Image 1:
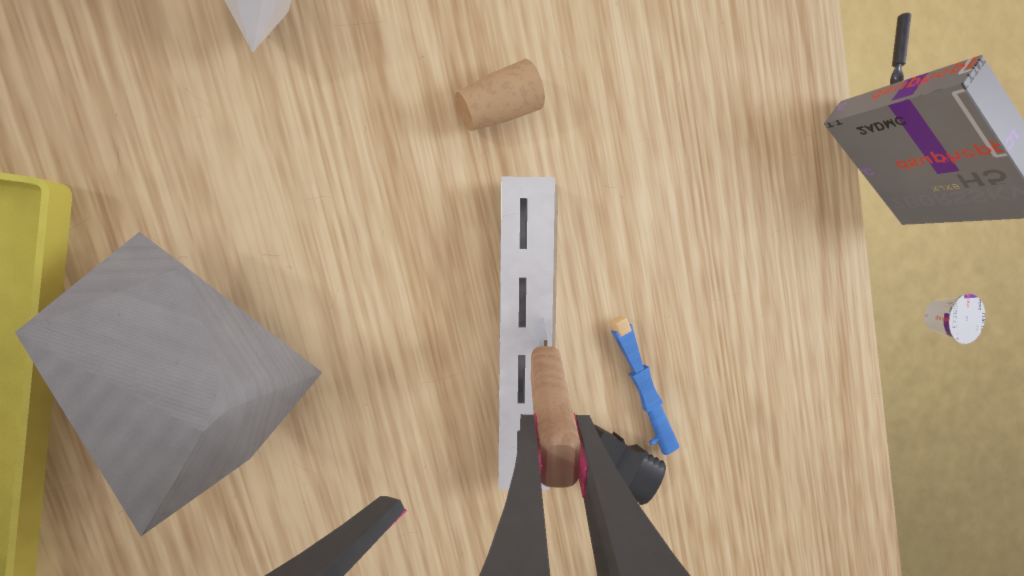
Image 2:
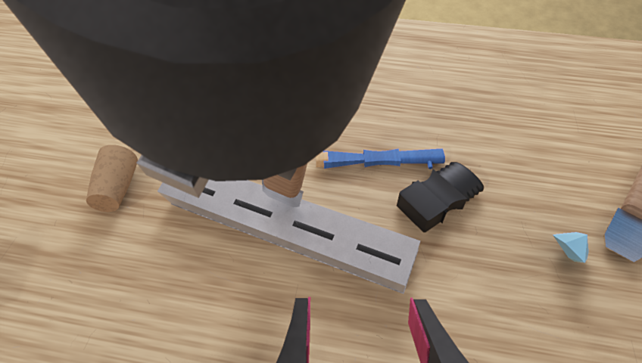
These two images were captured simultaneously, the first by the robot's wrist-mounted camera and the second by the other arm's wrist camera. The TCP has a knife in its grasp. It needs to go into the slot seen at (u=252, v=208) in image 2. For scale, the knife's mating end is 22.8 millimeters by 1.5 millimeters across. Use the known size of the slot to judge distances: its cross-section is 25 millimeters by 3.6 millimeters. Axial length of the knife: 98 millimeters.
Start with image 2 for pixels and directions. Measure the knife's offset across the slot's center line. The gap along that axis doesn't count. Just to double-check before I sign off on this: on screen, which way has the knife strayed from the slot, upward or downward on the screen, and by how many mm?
Upward, 2.6 mm
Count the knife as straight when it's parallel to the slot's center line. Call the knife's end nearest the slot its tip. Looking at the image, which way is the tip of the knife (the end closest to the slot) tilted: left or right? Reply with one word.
left
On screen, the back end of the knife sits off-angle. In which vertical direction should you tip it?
Up
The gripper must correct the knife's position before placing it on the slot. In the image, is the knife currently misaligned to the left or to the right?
To the right
